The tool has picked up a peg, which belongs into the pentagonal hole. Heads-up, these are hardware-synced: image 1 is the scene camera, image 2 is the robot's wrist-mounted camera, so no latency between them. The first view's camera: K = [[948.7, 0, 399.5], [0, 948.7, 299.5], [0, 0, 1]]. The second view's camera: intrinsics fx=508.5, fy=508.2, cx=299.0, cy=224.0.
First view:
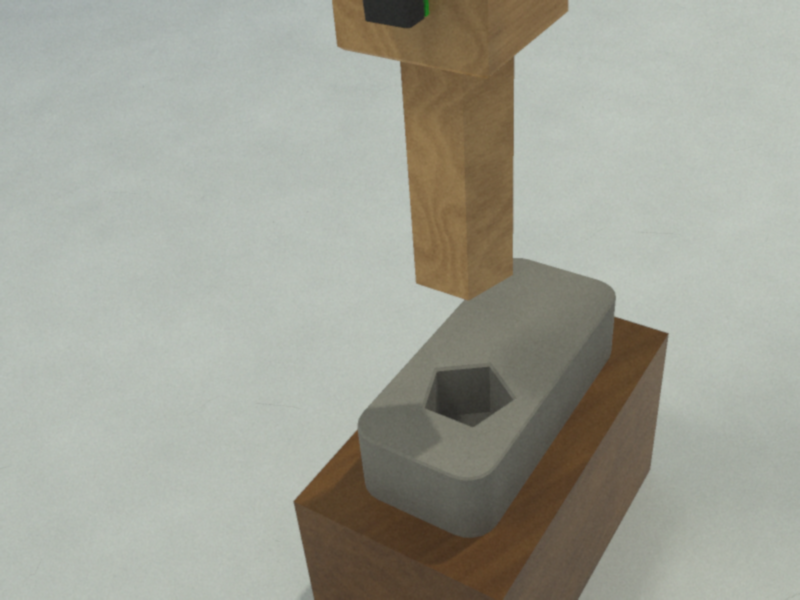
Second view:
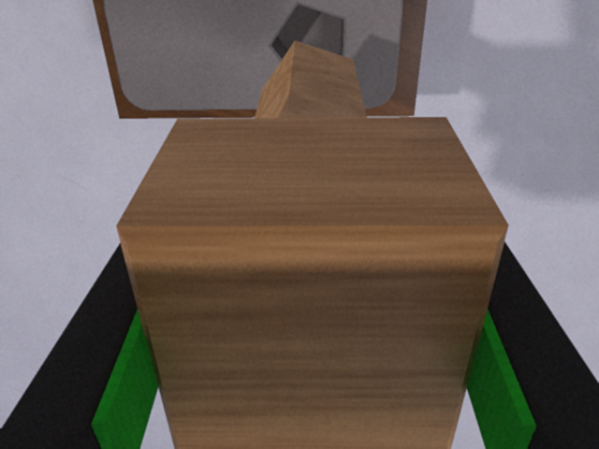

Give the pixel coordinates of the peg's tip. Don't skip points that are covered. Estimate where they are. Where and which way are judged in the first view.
(462, 269)
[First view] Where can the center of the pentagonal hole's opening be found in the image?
(467, 392)
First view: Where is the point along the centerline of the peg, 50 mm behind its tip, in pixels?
(456, 79)
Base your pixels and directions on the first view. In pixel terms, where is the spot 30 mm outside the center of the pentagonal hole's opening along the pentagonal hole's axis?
(464, 305)
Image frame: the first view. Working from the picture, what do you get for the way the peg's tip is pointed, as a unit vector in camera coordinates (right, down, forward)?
[0.07, 0.79, 0.61]
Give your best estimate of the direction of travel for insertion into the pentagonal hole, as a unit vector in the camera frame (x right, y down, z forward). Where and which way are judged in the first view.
[0.07, 0.79, 0.61]
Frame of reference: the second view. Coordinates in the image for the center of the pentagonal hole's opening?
(311, 45)
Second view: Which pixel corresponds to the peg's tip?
(311, 89)
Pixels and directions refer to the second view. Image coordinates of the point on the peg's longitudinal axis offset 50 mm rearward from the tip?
(311, 190)
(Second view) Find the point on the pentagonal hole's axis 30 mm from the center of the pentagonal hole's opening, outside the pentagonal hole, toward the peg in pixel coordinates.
(311, 75)
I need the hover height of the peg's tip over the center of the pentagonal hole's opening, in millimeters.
41.0 mm
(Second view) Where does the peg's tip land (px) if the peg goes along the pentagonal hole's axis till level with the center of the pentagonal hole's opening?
(310, 45)
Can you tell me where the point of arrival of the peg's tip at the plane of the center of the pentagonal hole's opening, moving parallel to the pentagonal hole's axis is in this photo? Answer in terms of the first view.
(467, 391)
